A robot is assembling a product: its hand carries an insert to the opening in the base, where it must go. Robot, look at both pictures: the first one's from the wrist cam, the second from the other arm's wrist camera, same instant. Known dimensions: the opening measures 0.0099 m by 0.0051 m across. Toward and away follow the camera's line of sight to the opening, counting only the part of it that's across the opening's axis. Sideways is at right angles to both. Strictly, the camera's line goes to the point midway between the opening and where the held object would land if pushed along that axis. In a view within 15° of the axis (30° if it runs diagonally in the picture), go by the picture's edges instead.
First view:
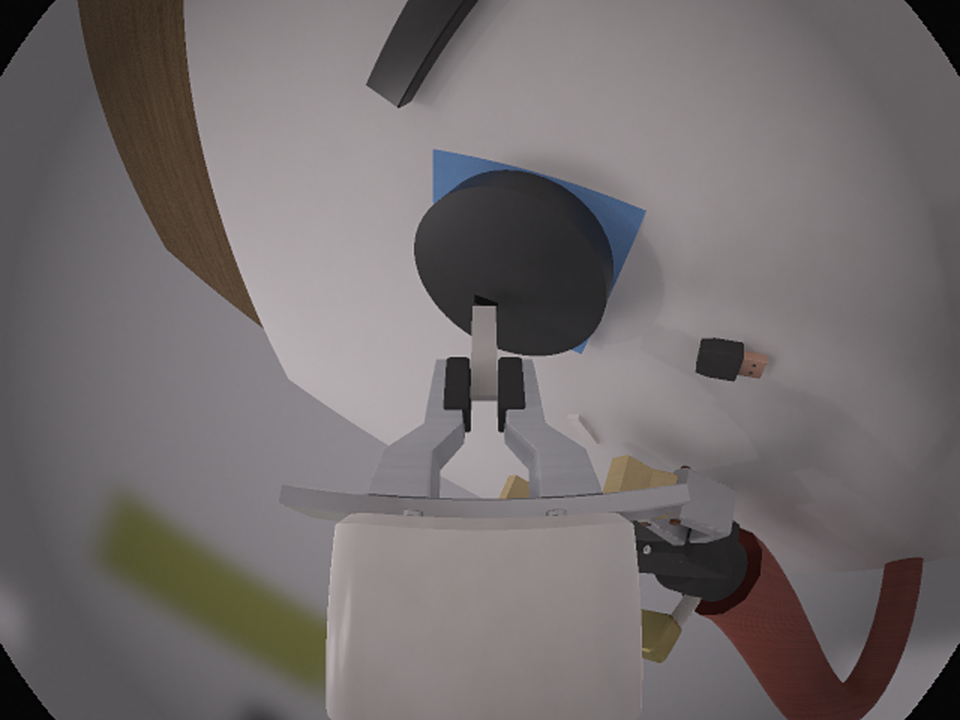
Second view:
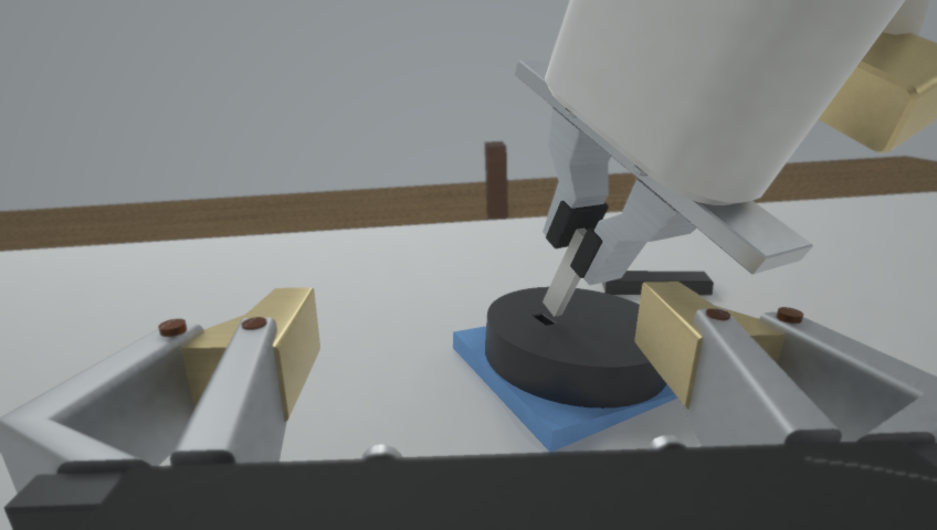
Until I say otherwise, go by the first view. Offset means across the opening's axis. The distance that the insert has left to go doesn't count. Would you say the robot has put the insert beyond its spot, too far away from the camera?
No
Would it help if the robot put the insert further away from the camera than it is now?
Yes
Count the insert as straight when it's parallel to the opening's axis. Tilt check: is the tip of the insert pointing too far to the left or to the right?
left
